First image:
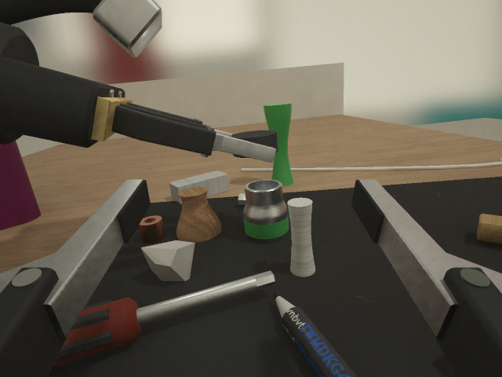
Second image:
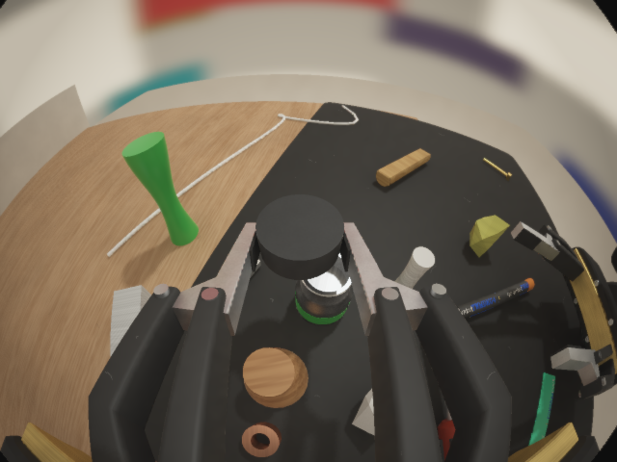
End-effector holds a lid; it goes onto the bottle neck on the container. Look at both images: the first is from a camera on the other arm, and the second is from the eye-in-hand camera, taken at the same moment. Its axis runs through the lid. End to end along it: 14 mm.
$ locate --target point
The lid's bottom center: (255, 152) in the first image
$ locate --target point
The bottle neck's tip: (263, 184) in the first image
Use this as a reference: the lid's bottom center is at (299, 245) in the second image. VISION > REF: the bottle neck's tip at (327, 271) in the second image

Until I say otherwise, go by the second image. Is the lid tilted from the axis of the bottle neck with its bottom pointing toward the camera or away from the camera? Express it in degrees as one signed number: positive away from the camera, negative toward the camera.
0
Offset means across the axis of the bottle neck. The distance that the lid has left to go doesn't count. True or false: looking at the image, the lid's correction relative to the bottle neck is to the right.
True
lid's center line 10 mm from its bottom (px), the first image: (254, 139)
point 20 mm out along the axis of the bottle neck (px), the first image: (260, 157)
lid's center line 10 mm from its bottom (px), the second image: (299, 229)
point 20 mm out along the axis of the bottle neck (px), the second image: (332, 247)
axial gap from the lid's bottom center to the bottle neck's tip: 20.8 mm
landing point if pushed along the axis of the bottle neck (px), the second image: (299, 271)
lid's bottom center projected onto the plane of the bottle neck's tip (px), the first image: (257, 180)
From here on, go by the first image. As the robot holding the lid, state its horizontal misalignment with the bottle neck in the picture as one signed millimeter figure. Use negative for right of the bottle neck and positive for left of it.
+3.6 mm
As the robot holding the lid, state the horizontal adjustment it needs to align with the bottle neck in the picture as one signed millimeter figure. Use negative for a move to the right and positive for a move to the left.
-3.6 mm
